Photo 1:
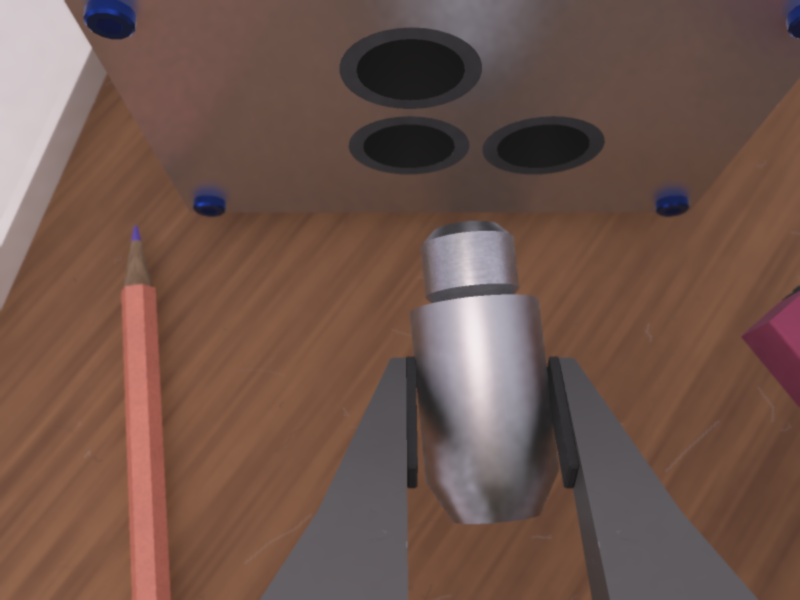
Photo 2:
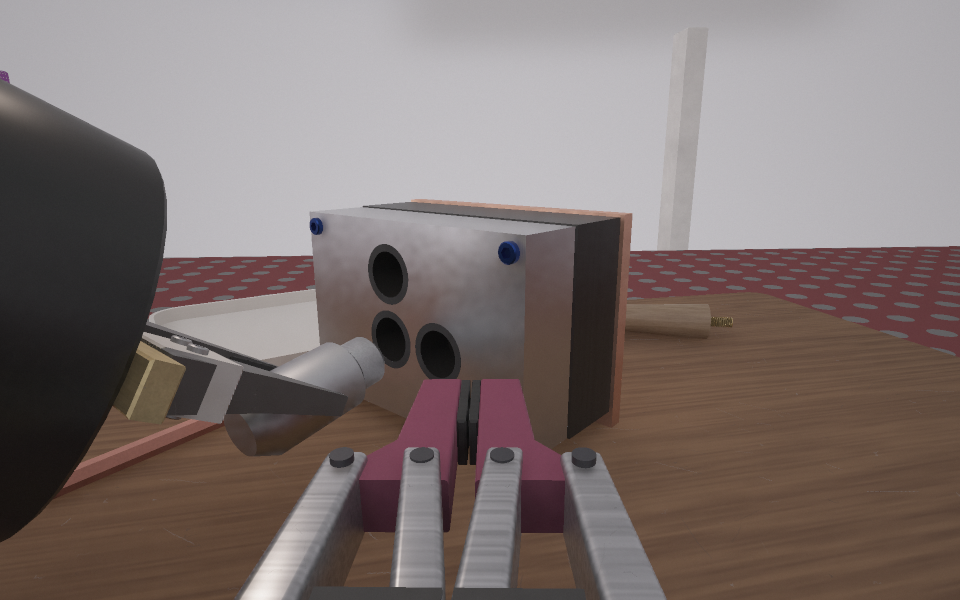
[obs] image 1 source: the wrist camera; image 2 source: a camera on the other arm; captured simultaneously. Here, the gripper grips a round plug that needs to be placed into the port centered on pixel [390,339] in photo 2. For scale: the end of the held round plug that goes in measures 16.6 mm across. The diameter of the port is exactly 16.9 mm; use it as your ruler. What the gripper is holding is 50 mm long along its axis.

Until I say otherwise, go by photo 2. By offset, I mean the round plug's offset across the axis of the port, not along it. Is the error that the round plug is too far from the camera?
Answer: No
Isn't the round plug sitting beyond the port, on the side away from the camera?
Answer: No
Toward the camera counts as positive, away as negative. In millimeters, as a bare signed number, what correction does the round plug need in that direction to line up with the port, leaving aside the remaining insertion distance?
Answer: -9
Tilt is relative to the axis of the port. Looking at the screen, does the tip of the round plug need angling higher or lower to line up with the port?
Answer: Lower
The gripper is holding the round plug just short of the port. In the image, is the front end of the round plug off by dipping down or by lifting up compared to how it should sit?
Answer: up
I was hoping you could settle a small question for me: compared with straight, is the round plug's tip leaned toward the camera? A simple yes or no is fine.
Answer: No
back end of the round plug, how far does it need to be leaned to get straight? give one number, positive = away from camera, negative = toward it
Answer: +1.5°
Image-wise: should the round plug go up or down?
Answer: Up
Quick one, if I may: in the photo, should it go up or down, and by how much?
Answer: Up, 4 mm
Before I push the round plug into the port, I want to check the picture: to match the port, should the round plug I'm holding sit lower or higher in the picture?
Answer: higher
